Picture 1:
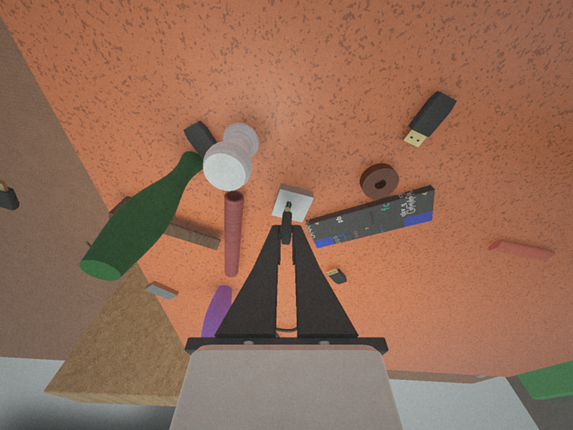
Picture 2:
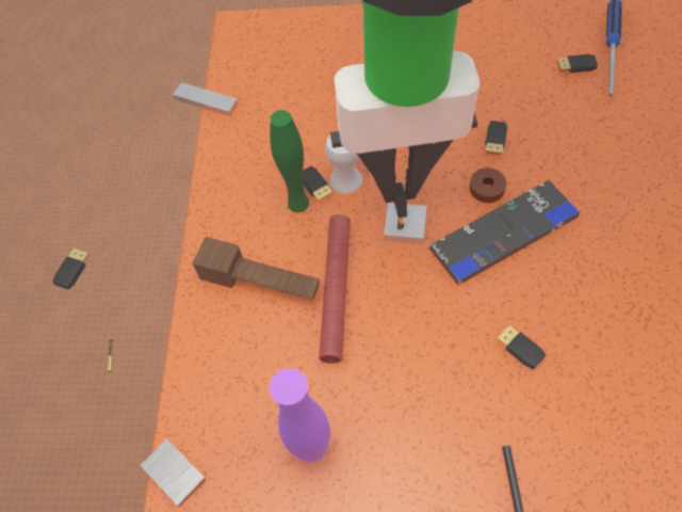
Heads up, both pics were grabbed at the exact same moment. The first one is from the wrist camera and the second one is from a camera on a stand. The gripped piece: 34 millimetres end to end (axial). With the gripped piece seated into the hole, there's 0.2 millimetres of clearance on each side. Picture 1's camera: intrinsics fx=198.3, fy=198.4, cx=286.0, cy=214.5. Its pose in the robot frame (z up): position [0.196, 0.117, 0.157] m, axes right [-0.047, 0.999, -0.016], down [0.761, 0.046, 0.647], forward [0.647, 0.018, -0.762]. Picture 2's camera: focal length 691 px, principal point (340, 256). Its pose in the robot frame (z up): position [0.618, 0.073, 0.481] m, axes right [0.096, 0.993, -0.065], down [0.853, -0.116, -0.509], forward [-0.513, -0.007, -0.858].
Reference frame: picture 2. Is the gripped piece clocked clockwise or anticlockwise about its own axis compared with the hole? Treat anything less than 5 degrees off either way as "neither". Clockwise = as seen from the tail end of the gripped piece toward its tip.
Anticlockwise

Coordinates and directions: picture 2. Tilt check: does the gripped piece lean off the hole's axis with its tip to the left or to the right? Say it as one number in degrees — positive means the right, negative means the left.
3

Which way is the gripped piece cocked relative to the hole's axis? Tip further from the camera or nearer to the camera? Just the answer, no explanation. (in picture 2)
Nearer

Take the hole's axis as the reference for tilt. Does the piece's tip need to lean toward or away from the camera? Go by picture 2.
It needs to lean away from the camera.
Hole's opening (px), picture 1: (287, 207)
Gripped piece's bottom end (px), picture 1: (287, 213)
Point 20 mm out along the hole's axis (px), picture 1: (287, 222)
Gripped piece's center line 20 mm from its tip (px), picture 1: (286, 227)
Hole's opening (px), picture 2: (401, 222)
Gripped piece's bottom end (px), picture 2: (401, 217)
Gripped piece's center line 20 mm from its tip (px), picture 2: (400, 200)
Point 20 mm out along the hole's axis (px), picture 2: (401, 208)
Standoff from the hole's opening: 8 mm
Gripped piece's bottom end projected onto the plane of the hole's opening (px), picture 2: (401, 222)
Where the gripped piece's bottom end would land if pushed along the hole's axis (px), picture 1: (287, 208)

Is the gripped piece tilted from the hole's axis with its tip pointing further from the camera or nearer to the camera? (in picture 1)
Further

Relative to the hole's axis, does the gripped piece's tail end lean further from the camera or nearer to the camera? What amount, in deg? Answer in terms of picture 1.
Nearer, 5 degrees
